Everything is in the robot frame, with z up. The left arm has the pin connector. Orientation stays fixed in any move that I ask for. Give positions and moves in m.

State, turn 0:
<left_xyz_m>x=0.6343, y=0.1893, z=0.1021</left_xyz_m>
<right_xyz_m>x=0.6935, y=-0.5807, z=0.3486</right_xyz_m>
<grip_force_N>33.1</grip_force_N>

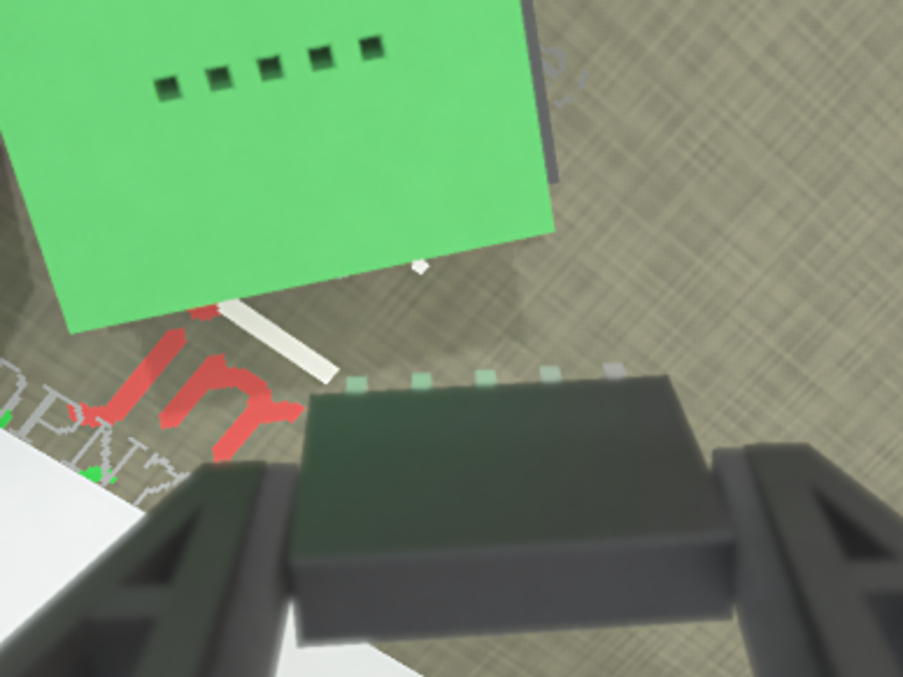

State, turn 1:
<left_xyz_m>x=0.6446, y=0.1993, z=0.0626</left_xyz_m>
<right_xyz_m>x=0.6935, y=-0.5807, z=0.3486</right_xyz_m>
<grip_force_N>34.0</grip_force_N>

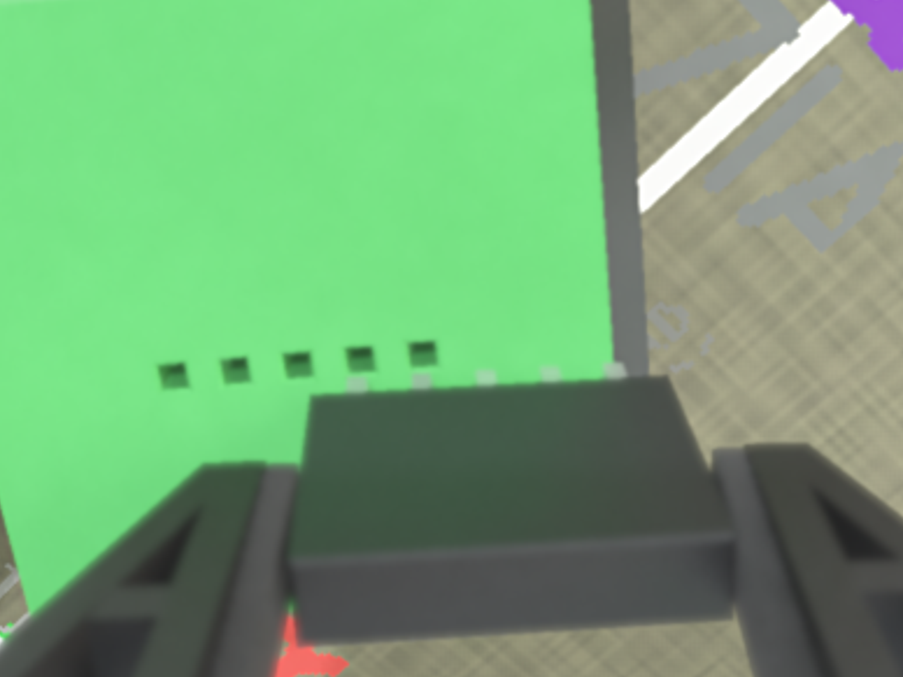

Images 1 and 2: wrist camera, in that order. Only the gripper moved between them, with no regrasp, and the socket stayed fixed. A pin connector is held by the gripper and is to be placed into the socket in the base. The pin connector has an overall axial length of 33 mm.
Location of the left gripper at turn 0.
x=0.6343, y=0.1893, z=0.1021
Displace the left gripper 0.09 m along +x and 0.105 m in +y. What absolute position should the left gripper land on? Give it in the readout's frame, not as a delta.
x=0.7346, y=0.3043, z=0.0626
